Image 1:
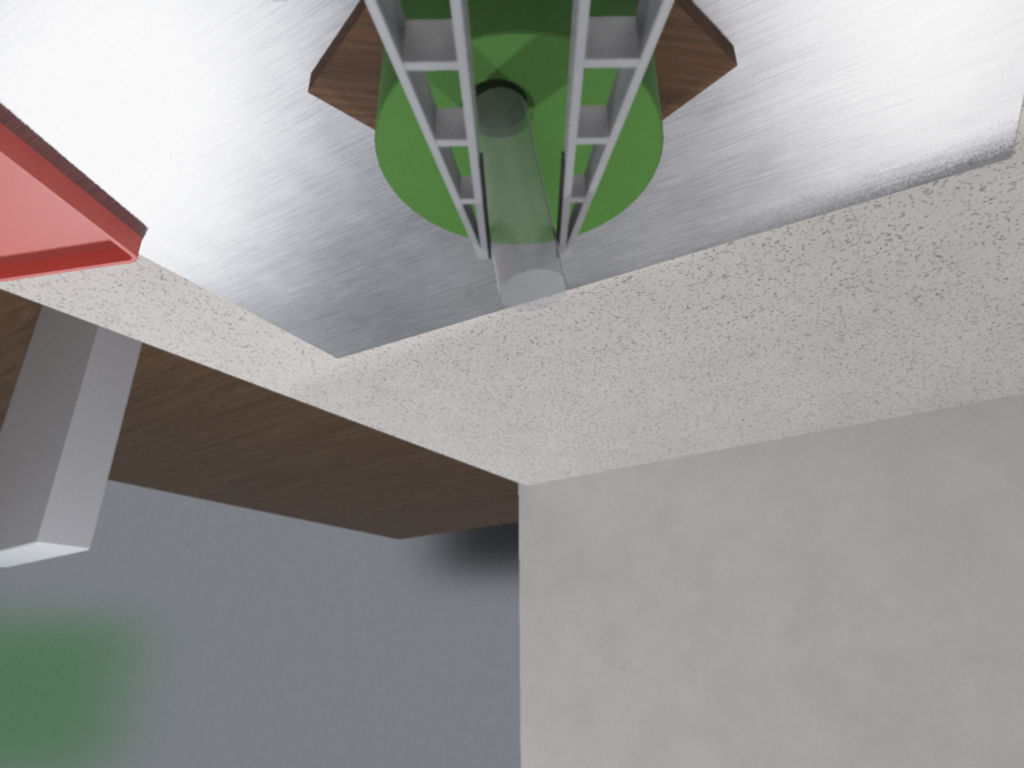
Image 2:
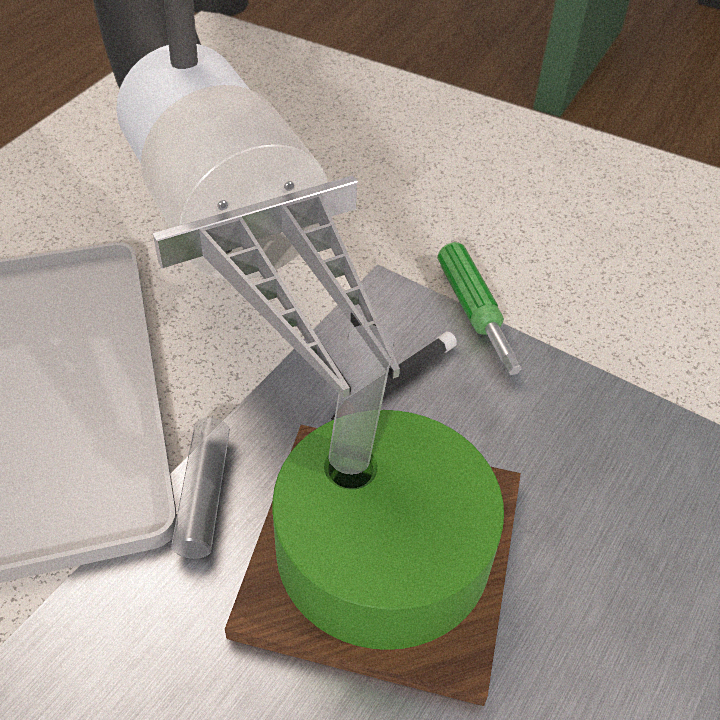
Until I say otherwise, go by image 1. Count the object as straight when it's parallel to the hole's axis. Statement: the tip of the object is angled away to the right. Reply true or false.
false
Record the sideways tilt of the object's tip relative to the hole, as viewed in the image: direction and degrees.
Left, 8°
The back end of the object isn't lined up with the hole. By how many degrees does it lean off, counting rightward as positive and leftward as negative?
+8°
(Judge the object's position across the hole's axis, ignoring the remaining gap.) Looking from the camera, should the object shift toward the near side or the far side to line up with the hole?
Far side
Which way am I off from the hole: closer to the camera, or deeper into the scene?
Closer to the camera.
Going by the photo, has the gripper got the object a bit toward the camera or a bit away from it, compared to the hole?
A bit toward the camera, 2.1 mm.
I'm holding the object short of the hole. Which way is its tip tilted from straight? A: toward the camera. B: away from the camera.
B
